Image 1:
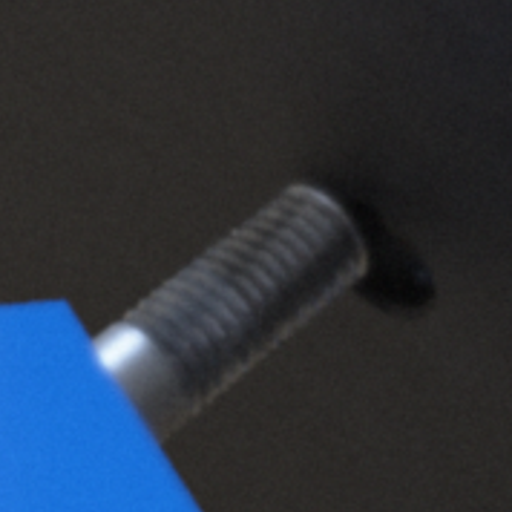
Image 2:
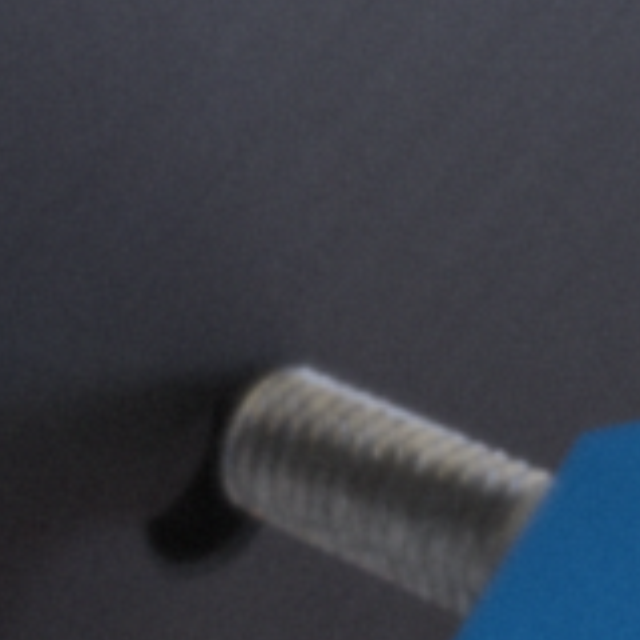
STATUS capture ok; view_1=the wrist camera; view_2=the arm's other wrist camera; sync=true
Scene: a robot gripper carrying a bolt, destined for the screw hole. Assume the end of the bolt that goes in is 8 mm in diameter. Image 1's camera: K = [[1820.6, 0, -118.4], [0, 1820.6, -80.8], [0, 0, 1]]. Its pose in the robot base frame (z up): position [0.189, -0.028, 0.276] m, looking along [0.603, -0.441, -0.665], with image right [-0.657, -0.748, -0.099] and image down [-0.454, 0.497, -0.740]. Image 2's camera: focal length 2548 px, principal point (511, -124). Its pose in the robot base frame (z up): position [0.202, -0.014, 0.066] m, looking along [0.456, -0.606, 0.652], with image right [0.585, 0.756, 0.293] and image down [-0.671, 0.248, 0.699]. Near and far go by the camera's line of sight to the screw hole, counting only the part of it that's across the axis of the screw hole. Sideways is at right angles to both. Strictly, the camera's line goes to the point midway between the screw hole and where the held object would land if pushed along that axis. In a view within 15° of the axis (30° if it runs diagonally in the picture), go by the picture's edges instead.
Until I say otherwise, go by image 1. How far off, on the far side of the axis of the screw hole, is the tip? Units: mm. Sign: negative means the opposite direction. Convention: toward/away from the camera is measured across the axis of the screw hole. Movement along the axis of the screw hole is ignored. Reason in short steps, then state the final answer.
Image 1: tip at (327, 229), screw hole at (374, 259)
Image 2: tip at (270, 436), screw hole at (217, 488)
Let g be the gap along the axis, d the offset away from image 1's camera, and s the offset downward in image 1
s ≈ -3.6 mm
In image 1 it looks 0.9 mm out along the axis: 0.85 g + 0.52 d + 0.01 s = 0.9
In image 2 it looks 1.0 mm out along the axis: 0.79 g - 0.47 d - 0.39 s = 1.0
Solving: g = 0.3 mm, d = 1.3 mm
Answer: 1.3

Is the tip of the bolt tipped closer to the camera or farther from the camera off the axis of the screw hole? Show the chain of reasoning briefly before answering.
If it were straight, the bolt would be seen about 59° from end-on
It's seen about 61° from end-on
Its rear end leans 61 - 59 = 2° farther from the camera, so its tip points closer to the camera
Answer: closer

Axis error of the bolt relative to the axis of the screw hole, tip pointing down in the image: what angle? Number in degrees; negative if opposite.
3
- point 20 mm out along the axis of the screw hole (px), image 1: (180, 438)
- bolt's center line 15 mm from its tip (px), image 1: (175, 351)
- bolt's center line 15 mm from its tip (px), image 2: (492, 538)
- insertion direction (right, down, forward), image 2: [-0.76, -0.25, 0.61]
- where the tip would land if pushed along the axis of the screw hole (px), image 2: (265, 434)
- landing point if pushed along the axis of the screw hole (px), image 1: (330, 226)
